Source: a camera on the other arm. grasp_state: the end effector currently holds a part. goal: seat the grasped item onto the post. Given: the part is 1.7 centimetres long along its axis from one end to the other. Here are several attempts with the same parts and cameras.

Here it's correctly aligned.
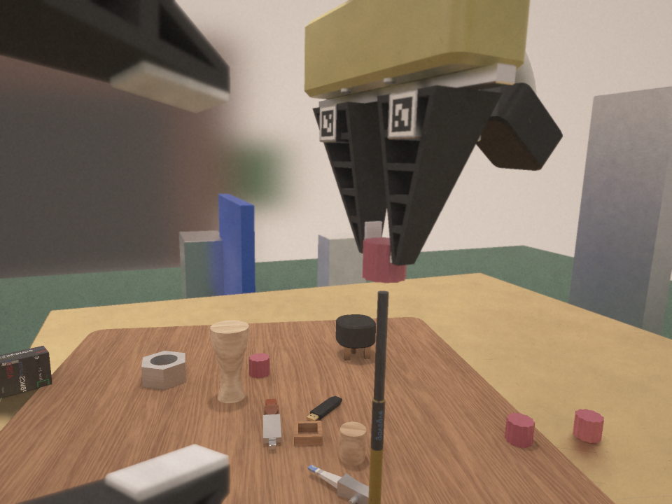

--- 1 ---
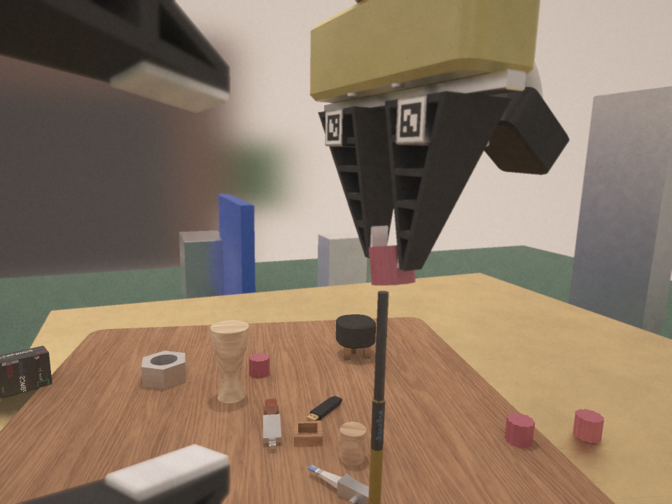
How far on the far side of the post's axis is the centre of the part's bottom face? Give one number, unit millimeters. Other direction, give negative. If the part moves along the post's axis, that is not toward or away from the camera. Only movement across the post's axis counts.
-2.9
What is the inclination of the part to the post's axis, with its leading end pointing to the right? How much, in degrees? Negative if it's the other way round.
7
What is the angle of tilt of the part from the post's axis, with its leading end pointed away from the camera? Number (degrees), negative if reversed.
-10
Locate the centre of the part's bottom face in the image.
[393, 283]

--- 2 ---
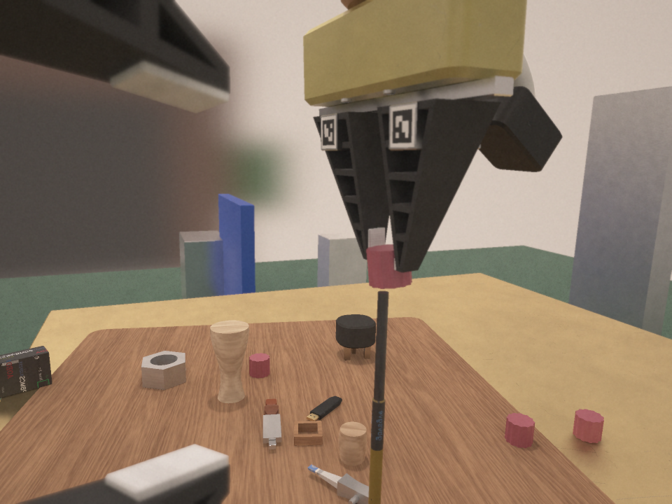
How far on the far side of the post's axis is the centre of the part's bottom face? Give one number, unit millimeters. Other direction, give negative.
2.4
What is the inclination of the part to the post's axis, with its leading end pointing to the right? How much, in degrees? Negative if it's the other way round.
6
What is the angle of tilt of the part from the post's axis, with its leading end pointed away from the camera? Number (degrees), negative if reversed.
-2
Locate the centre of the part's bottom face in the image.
[390, 283]

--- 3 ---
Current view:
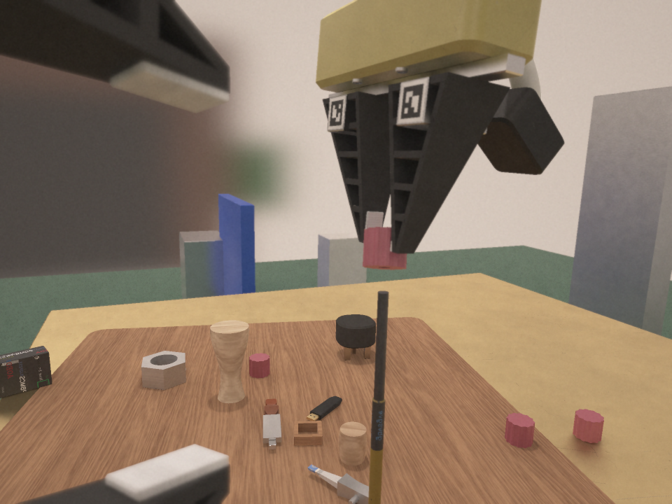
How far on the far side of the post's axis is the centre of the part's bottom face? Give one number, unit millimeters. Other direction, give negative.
0.0
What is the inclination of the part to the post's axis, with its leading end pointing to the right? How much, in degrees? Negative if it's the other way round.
0
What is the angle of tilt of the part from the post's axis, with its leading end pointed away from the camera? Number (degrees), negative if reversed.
-18
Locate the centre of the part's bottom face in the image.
[384, 267]

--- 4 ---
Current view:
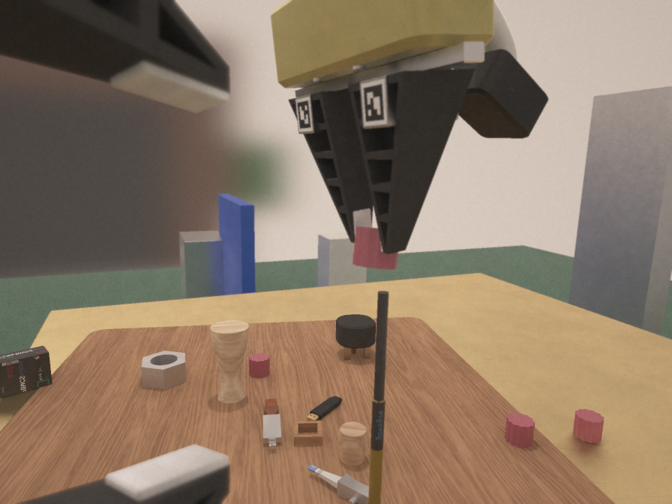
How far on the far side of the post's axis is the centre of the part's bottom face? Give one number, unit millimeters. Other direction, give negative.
-3.0
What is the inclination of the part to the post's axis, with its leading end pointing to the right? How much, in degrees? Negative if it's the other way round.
-4
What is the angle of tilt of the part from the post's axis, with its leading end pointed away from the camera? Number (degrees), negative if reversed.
-7
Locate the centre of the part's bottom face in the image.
[374, 266]

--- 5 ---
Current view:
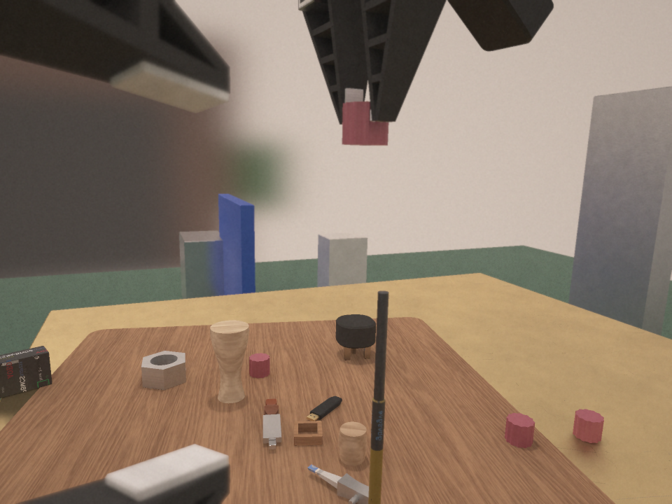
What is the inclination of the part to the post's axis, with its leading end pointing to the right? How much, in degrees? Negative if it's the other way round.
0
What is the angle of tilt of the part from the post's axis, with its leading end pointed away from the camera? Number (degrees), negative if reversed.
0
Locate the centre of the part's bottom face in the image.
[364, 144]

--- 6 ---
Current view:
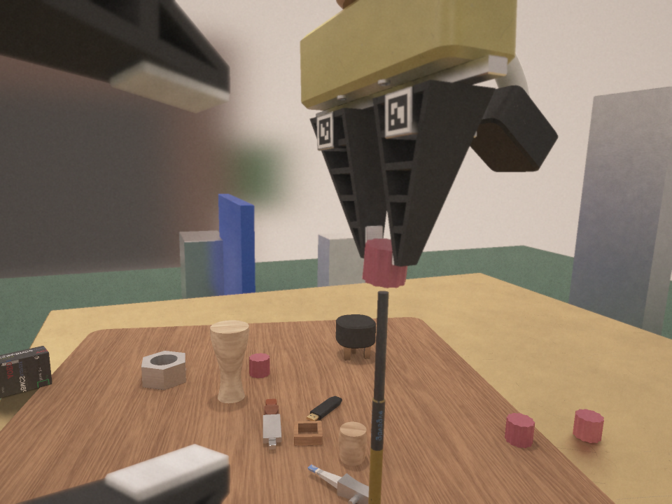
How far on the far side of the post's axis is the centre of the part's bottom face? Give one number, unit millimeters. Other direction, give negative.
0.0
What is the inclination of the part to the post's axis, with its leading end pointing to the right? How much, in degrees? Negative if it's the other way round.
-4
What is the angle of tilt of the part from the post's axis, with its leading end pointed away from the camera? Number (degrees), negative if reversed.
6
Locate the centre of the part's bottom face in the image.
[383, 280]

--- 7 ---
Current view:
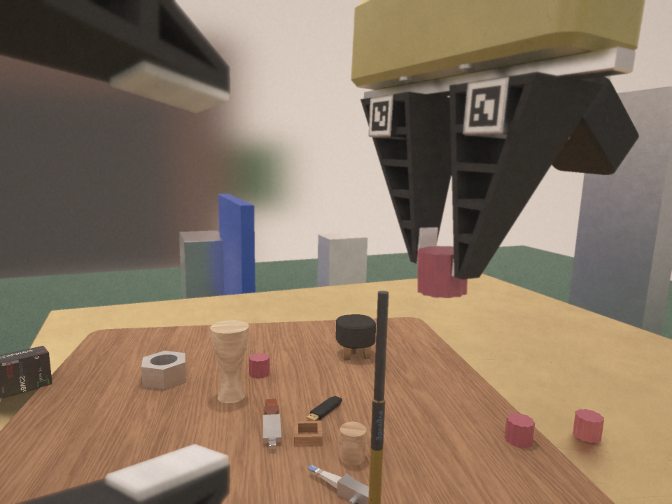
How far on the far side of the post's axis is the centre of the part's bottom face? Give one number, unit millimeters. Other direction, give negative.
-20.9
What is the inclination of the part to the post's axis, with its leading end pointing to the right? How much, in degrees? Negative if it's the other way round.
2
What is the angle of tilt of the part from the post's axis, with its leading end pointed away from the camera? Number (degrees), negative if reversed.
0
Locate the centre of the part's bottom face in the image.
[442, 291]
